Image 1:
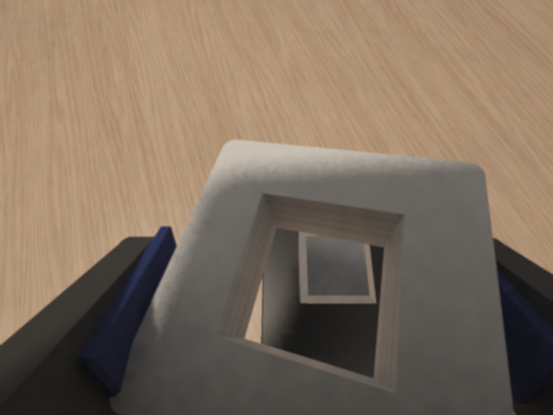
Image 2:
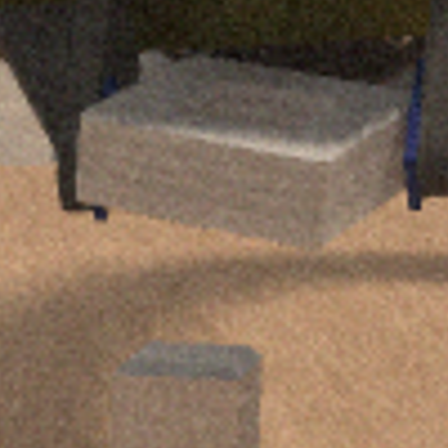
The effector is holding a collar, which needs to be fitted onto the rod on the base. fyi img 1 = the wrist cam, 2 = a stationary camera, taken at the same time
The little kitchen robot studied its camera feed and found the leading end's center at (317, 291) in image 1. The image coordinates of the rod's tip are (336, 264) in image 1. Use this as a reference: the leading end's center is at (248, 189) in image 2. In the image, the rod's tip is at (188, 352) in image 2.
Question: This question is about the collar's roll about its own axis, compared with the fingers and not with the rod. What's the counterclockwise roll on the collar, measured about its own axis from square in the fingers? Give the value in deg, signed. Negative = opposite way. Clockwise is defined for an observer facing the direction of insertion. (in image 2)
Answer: -15

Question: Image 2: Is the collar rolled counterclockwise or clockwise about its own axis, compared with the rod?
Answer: clockwise

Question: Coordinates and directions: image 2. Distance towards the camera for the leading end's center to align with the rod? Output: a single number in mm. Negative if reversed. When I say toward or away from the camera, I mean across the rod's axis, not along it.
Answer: 5.8

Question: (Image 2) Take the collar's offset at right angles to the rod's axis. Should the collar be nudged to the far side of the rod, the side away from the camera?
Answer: No

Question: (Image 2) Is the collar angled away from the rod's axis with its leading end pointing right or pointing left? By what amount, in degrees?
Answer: 3° left

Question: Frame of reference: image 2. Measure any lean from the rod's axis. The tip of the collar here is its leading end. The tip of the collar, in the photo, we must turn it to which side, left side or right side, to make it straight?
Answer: right

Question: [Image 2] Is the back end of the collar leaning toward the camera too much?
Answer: Yes
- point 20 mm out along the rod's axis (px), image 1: (350, 253)
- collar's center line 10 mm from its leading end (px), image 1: (315, 277)
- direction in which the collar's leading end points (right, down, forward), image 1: [0.15, 0.48, 0.87]
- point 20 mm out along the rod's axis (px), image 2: (192, 226)
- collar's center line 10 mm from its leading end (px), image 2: (254, 127)
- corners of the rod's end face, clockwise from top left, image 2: (127, 359), (149, 341), (248, 345), (229, 364)
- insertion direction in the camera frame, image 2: [0.02, 0.94, 0.34]
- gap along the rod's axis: 24.8 mm
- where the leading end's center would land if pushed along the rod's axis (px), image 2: (242, 346)
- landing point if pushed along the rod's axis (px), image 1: (310, 292)

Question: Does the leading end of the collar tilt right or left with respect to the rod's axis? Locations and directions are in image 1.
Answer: right

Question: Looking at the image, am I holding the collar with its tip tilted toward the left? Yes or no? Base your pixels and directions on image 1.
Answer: No
